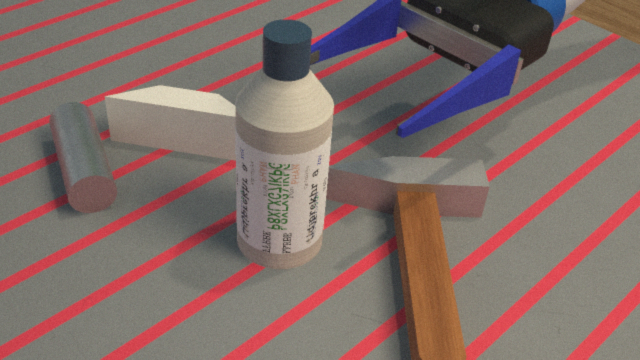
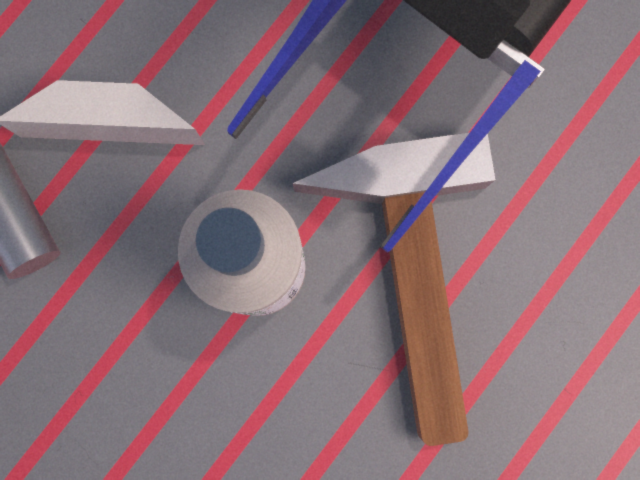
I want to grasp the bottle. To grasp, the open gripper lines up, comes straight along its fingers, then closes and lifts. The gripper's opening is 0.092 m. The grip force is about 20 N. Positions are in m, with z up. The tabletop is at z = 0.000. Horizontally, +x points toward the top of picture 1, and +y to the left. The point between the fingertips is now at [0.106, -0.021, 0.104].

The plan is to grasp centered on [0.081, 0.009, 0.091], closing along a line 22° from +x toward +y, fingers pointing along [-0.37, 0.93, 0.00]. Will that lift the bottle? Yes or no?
Yes
